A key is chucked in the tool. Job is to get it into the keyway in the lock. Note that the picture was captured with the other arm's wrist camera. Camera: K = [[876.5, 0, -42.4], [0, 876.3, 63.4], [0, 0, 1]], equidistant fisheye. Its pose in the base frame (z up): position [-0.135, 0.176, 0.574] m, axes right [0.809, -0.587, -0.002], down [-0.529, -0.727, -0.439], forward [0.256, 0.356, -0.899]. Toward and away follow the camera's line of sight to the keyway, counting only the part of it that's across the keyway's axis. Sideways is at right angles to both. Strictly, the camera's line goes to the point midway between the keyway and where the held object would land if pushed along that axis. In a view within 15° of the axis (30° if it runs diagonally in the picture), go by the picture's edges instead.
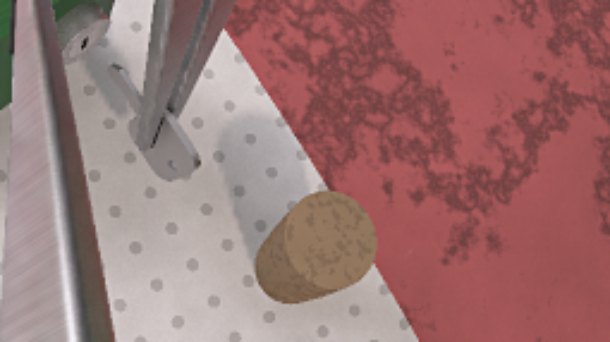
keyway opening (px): (84, 43)
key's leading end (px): (110, 65)
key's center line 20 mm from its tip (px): (143, 113)
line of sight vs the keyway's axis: 73 deg
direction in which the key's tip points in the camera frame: [-0.55, -0.83, 0.08]
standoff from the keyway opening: 11.3 mm
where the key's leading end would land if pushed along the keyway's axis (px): (89, 41)
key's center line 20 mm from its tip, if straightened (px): (148, 108)
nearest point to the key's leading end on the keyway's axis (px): (105, 67)
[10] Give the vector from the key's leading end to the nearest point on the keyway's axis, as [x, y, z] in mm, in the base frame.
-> [-2.6, 0.0, 1.6]
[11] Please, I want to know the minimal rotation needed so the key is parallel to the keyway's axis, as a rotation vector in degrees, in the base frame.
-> [-17, 0, 1]
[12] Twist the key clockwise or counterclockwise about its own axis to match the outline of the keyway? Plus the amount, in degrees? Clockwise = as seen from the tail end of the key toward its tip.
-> Can't tell exactly from this view: probably between 2 deg counterclockwise and 51 deg counterclockwise. A closer look or another angle would help.
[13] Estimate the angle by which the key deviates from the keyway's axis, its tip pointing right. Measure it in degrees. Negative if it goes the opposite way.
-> 7
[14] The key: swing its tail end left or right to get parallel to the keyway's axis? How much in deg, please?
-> 7 deg right
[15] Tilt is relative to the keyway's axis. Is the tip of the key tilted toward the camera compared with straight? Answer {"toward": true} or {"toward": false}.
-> {"toward": true}
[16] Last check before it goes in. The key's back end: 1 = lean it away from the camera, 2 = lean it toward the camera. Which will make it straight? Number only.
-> 2
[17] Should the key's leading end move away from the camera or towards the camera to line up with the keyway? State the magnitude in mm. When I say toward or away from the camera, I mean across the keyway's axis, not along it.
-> Can't tell exactly from this view: somewhere between 7.0 mm towards and 6.0 mm away. A closer look or another angle would help.
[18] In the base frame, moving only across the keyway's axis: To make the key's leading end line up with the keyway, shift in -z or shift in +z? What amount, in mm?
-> 1.6 mm +z
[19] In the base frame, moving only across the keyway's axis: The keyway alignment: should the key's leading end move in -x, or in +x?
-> -x
